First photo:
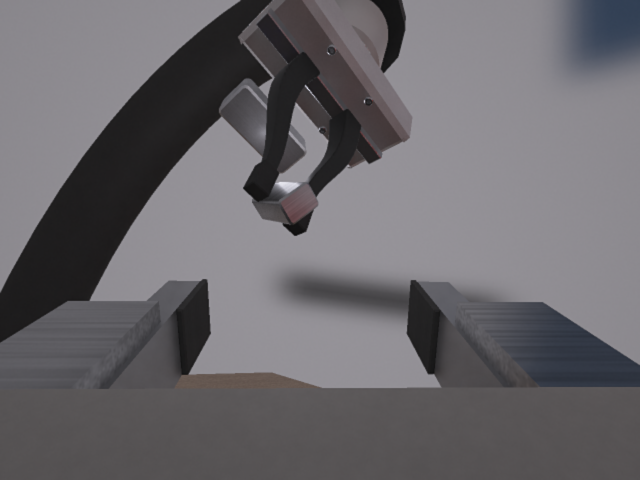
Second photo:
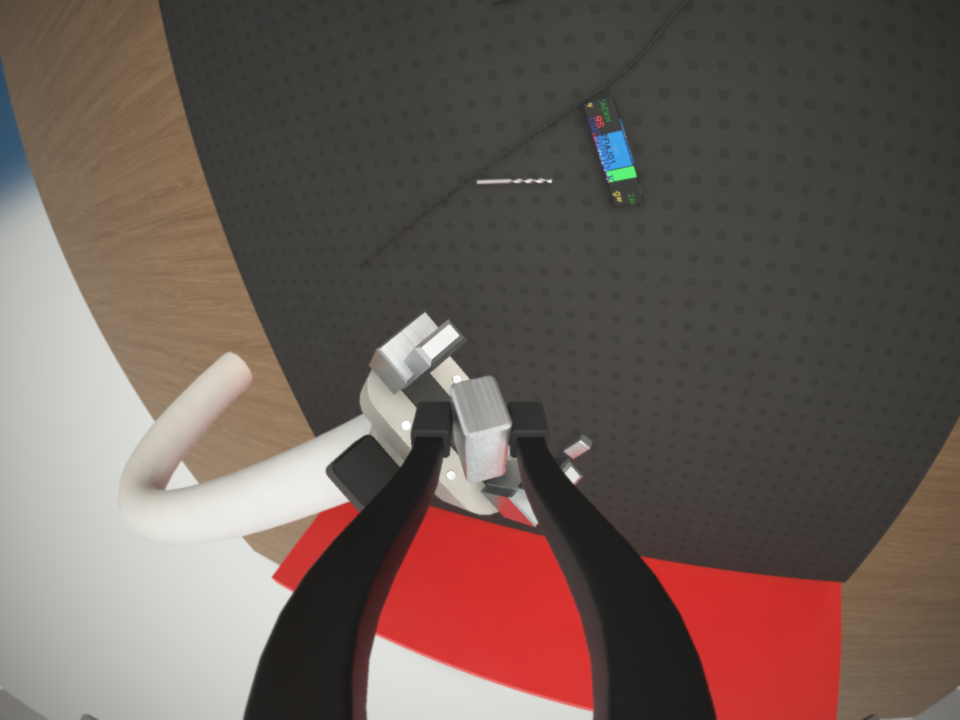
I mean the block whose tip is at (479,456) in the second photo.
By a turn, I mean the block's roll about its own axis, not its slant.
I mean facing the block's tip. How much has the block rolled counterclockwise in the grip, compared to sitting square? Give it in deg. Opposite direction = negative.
-17
